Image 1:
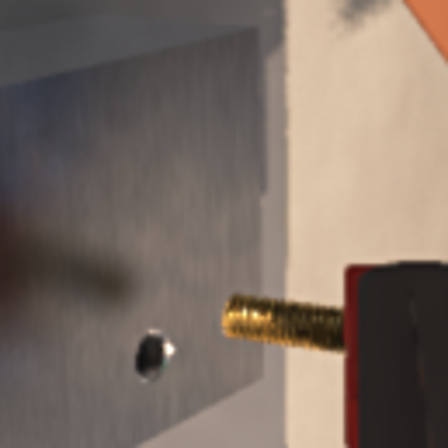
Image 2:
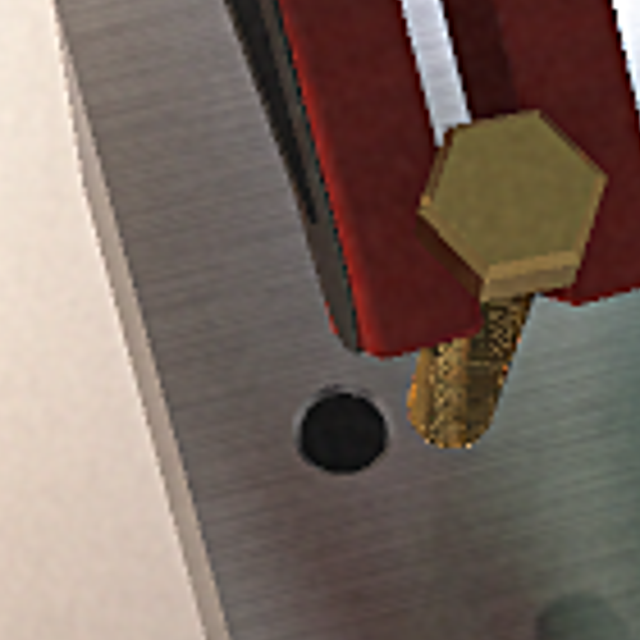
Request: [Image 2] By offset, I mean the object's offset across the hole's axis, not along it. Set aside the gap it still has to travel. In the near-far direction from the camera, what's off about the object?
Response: It's too near the camera.
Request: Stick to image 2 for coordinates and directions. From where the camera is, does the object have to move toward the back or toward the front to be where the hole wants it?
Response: back
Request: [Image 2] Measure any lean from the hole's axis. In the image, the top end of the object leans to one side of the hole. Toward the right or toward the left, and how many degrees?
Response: Toward the right, 4°
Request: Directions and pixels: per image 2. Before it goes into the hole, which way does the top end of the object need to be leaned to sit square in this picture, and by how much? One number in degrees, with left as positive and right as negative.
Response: 4°
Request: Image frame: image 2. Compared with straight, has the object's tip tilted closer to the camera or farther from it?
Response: Farther from the camera.
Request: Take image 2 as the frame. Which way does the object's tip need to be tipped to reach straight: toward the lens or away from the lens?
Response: Toward the lens, by 9°.
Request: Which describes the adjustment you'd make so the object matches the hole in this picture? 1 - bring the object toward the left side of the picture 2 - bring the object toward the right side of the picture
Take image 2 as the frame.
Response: 1
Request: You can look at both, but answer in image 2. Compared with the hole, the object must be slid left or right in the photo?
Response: Left
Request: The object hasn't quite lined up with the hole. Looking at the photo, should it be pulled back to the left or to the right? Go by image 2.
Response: It should be pulled back to the left.
